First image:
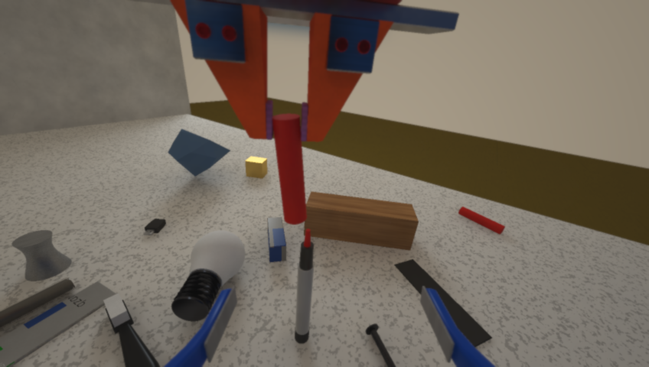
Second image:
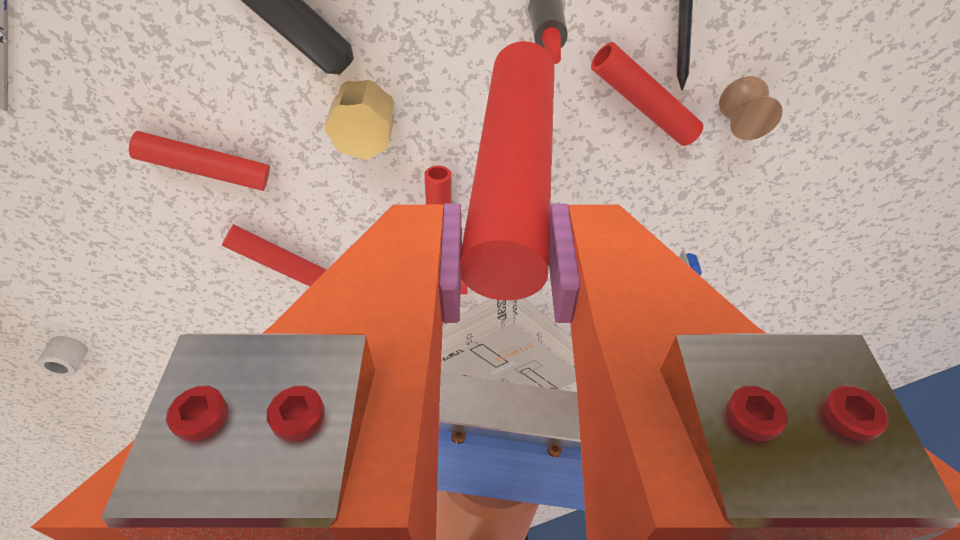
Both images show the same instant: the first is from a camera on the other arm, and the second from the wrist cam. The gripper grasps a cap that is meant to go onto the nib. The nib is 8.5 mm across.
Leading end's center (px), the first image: [295, 218]
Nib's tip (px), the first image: [308, 230]
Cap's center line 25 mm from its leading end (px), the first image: [291, 177]
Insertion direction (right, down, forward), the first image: [-0.08, 0.90, 0.44]
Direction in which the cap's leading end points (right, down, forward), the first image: [0.02, 0.88, 0.47]
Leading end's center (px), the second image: [523, 70]
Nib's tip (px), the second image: [555, 58]
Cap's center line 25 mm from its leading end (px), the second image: [516, 142]
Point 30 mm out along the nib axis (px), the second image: [570, 138]
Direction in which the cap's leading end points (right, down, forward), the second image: [0.10, -0.74, 0.66]
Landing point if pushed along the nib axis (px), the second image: [521, 53]
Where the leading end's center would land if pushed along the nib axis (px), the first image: [295, 228]
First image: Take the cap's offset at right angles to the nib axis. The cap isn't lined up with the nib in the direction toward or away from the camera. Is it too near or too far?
Too far
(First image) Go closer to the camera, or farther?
Closer.
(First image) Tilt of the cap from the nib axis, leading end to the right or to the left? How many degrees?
Right, 6°
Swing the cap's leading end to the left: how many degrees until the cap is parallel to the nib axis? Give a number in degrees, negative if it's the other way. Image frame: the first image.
6
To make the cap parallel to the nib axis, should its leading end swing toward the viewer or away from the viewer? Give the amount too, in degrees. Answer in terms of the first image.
Toward, 1°
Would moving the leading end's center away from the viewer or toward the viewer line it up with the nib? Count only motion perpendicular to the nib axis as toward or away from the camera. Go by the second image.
Away
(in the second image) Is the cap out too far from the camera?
No
